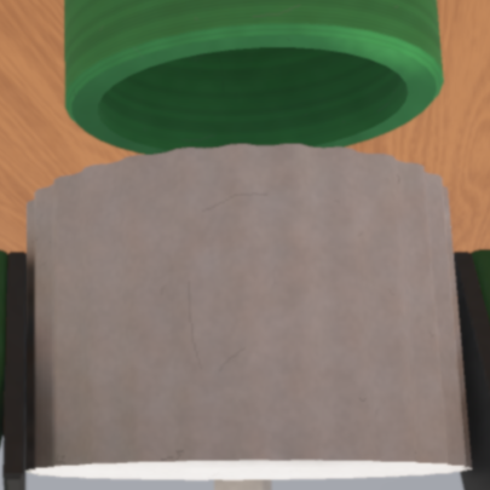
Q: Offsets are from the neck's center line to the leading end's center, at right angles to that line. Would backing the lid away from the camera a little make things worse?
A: Yes

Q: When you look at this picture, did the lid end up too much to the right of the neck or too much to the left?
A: left
